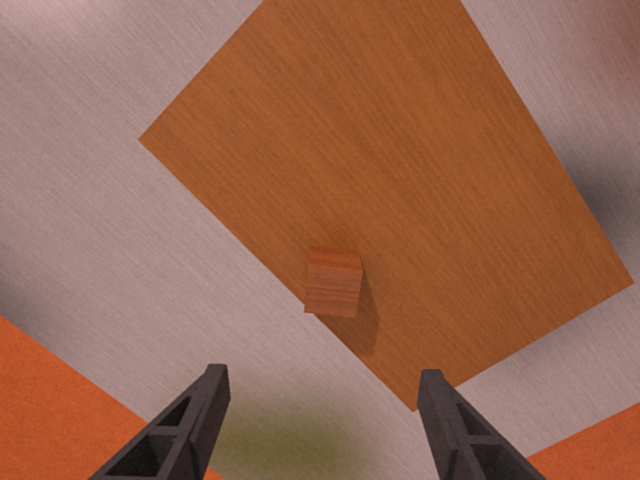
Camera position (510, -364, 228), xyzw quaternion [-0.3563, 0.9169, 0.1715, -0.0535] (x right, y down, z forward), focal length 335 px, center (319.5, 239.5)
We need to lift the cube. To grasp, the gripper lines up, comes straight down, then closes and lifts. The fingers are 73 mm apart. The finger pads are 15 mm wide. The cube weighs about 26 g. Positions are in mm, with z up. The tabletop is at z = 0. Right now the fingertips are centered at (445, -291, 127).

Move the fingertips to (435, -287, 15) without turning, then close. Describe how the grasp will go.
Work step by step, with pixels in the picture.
Open fingertips: (280, 274) and (382, 276)
Their height above the table: 15 mm
Way in: clear.
The fingers overlap it by 20 mm from their tips.
Width at the pads: 35 mm
Once gripped, the pads press on it about 5° from head-on.
Weight: about 26 g
Center of mass: (332, 280), 2 mm horizontally from the middle of where it's gripped
The pads can hold that.
Answer: It's held firmly, and lifts cleanly.

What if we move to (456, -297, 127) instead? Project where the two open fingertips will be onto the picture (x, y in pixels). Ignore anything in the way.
(214, 356) and (409, 361)

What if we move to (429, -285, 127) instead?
(252, 411) and (434, 416)

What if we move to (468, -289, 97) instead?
(203, 307) and (363, 310)

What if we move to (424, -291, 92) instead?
(281, 351) and (428, 355)
